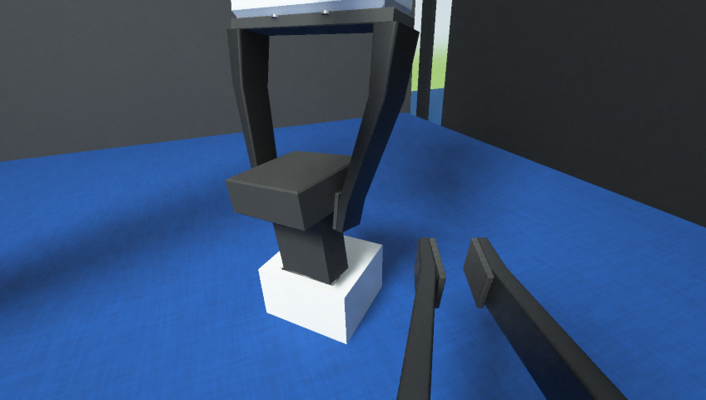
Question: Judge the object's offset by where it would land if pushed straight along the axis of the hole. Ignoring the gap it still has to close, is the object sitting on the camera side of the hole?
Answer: Yes

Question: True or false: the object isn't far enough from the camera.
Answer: True

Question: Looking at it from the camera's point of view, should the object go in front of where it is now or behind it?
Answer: behind

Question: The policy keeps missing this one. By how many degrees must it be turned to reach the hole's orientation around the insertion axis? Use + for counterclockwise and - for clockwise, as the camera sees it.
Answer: 8°

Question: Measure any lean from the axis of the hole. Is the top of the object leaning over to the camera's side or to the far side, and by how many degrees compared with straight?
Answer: To the far side, 3 degrees.

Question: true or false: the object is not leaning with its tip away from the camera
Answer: true

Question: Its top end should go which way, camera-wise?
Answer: Toward the camera.

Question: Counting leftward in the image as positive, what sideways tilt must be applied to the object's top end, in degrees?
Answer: -4°
